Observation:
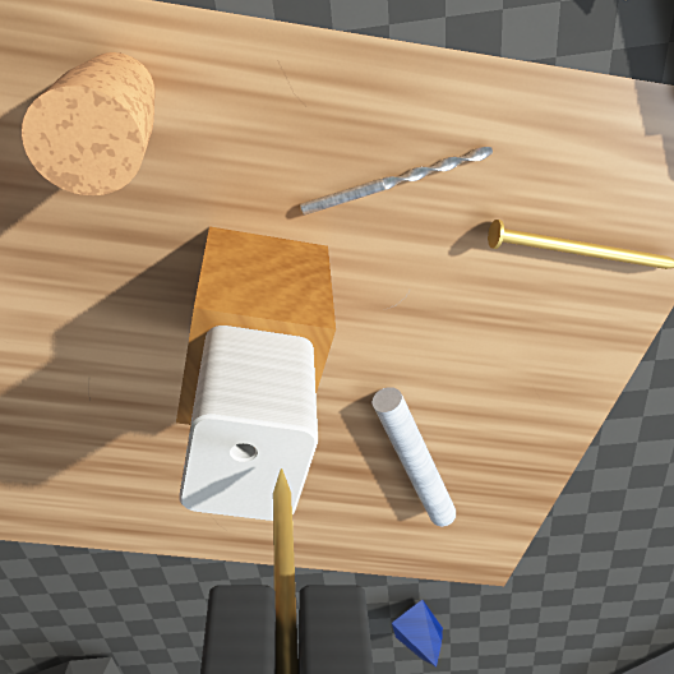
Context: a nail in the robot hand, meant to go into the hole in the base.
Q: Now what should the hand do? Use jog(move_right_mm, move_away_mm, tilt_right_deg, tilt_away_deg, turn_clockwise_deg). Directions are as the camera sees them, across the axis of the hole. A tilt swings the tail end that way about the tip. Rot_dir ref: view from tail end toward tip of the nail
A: jog(-8.3, 0.2, -2, 0, 0)
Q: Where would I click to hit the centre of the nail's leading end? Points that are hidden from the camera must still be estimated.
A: (281, 469)
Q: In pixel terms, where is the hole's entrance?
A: (243, 452)
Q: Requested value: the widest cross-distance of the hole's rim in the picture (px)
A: 23
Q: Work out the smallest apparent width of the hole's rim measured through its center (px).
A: 15
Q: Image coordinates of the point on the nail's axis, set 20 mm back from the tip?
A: (284, 561)
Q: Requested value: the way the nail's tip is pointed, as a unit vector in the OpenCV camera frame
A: [-0.03, -0.52, 0.86]
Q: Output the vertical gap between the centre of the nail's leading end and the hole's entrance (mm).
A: 4
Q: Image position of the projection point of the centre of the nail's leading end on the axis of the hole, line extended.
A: (242, 468)
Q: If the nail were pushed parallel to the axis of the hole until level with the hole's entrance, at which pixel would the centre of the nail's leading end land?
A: (281, 453)
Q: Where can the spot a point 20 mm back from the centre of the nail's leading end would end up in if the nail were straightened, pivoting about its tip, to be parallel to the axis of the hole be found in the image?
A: (280, 561)
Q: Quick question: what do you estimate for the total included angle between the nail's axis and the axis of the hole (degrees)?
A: 2
